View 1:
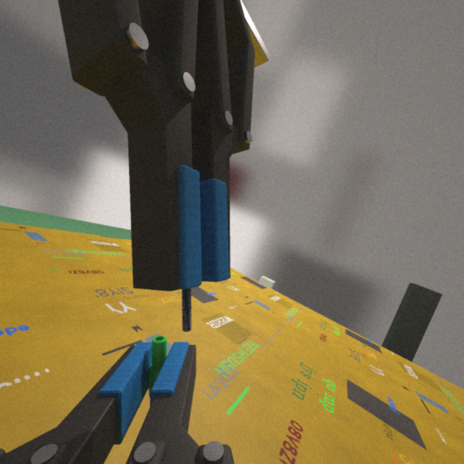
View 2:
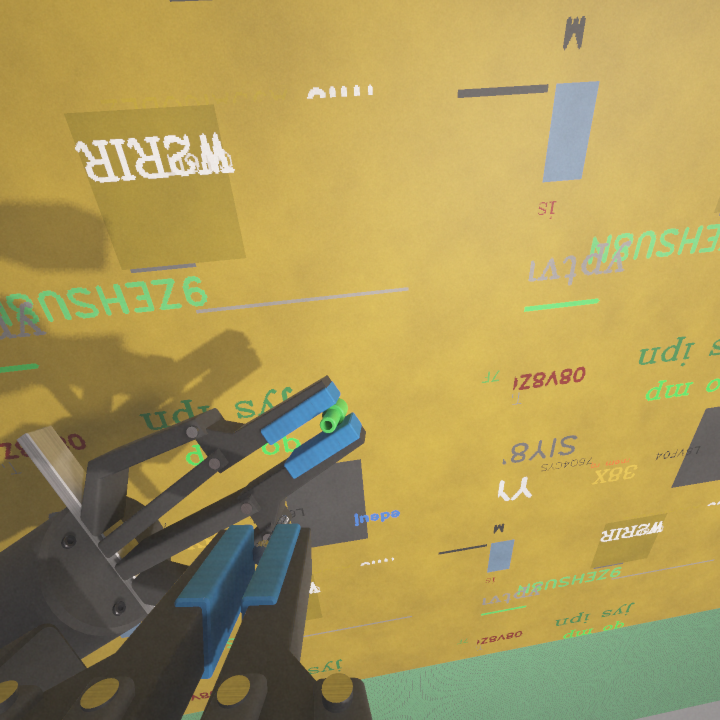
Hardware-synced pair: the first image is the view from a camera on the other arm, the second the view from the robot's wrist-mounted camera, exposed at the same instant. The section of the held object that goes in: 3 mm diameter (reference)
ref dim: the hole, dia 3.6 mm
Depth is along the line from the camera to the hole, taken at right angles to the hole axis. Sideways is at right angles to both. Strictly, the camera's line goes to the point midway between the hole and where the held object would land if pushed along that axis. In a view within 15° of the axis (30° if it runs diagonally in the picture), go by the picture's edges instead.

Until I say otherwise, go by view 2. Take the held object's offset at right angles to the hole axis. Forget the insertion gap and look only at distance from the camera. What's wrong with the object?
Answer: Too far from the camera.

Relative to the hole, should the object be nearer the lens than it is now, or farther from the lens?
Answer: Nearer

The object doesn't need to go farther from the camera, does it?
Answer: No, it doesn't.
